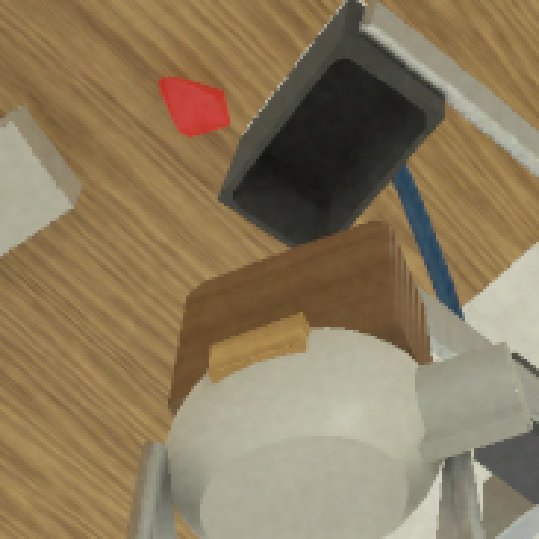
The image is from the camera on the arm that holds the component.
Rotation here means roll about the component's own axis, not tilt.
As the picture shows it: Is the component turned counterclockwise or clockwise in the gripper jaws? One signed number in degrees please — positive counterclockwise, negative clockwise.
23
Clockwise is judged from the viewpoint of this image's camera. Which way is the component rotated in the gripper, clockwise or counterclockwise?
counterclockwise
